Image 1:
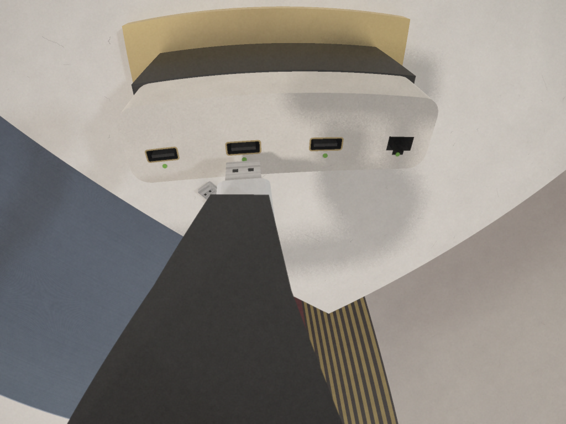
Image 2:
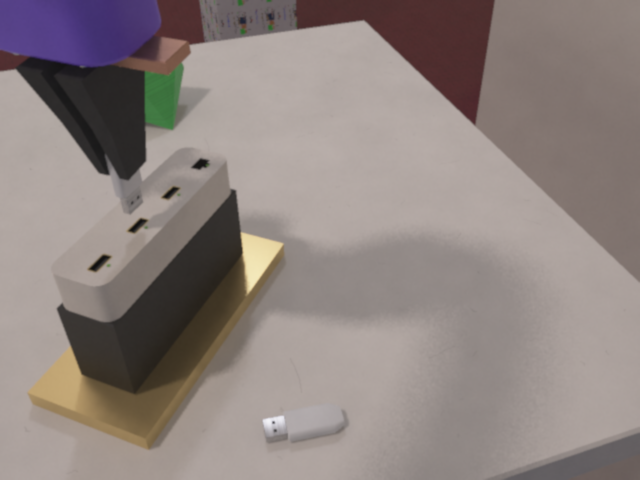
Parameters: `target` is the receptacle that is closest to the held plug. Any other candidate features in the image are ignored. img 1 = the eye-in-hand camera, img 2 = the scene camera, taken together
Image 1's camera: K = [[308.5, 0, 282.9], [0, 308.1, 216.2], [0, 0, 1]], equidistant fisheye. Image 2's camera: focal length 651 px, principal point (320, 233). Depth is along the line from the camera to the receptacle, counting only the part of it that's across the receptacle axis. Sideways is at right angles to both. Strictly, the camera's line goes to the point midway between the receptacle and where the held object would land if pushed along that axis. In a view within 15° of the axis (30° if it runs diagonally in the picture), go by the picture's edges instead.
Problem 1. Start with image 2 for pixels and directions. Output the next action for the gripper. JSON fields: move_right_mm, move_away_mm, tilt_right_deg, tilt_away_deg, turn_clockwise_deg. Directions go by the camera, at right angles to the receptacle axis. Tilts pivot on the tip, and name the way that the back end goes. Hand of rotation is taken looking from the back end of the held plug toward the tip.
{"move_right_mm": -0.1, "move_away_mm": 0.1, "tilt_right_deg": 0, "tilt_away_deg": 0, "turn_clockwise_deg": 0}
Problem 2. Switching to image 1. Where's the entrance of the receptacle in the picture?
(243, 147)
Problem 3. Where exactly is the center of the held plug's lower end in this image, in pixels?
(243, 165)
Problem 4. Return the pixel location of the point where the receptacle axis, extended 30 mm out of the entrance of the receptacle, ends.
(243, 198)
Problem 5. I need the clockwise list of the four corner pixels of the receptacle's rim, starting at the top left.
(226, 143), (259, 141), (259, 152), (227, 154)
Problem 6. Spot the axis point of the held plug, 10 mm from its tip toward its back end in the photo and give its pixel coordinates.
(243, 183)
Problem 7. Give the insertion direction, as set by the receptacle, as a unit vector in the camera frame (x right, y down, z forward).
[-0.11, -0.70, 0.70]
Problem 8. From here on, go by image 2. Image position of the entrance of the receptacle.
(137, 225)
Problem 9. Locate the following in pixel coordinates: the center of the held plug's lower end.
(133, 207)
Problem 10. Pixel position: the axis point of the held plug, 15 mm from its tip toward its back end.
(128, 184)
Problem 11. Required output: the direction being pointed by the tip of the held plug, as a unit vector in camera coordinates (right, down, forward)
[0.01, 0.78, 0.63]
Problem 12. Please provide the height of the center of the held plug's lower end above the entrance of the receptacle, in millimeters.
12.1 mm
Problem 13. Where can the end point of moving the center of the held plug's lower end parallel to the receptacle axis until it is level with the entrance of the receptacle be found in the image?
(137, 225)
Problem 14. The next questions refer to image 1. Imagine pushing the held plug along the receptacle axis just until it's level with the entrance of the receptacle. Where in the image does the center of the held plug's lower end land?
(243, 148)
